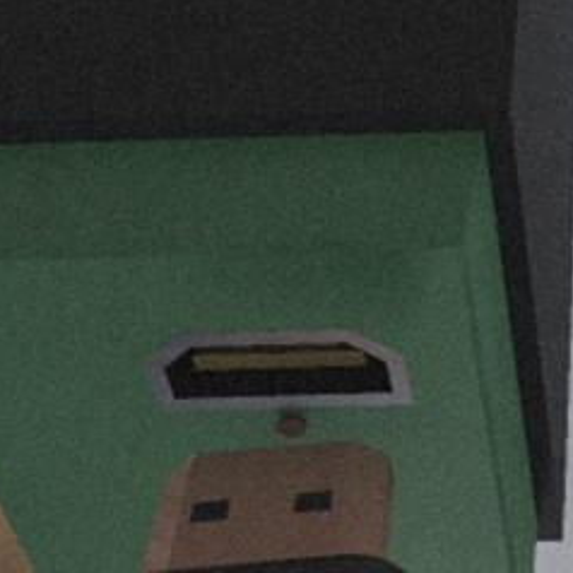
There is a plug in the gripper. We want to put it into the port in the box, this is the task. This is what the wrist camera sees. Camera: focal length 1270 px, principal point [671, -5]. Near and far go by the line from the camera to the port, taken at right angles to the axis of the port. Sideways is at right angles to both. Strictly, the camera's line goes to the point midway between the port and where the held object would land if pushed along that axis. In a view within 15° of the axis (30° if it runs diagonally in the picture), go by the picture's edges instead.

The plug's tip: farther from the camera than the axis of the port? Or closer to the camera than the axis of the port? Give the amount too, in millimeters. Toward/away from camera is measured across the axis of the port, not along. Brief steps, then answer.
Tip at [280, 465], port at [276, 370]
Gap along the axis ≈ 4.0 mm
Pushed straight in, it lands at [294, 414]
Its miss has a component of 39.6 px farther from the camera
Scale that way ≈ 9.93 px/mm
Offset = 39.6 / 9.93 = 4.0 mm
Answer: 4.0 mm farther
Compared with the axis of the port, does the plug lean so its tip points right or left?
Left
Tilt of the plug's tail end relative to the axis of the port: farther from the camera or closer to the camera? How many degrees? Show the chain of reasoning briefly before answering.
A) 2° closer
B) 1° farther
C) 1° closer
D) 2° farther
If it were straight, the plug would be seen about 55° from end-on
It's seen about 57° from end-on
Its tail end leans 57 - 55 = 2° farther from the camera, so its tip points closer to the camera
Answer: D
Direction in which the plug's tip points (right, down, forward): [-0.09, -0.59, 0.80]
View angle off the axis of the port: 51°
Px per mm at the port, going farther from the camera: 10.2
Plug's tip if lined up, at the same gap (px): [261, 420]
